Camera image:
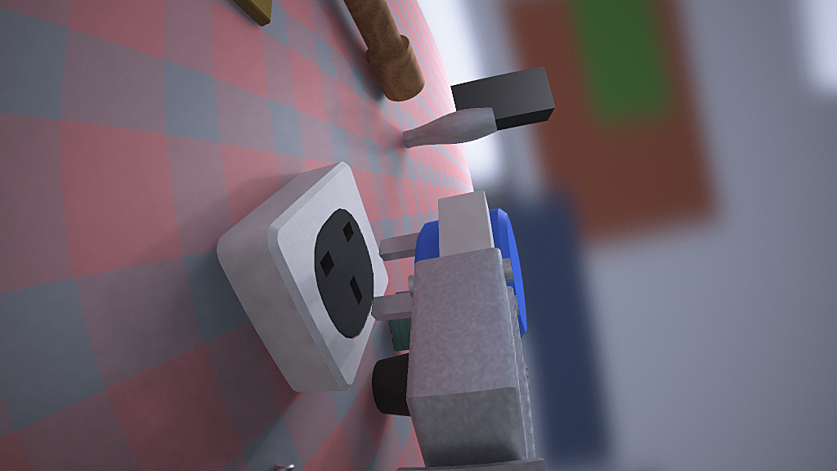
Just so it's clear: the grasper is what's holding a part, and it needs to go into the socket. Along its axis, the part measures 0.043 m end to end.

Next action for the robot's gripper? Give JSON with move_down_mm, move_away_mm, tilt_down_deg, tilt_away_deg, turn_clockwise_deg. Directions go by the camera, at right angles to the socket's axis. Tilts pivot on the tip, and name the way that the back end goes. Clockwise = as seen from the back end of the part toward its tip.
{"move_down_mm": -9.1, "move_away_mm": -7.8, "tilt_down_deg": -1, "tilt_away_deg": 5, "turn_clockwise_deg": 26}

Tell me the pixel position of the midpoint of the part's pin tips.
(389, 292)

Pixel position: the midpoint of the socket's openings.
(348, 271)

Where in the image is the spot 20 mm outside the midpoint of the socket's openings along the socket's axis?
(406, 261)

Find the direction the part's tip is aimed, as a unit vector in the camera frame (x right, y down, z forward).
[-0.94, 0.18, 0.30]

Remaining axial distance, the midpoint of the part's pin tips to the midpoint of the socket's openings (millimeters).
10.4 mm

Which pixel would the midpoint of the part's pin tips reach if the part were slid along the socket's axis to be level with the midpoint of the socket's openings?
(361, 296)
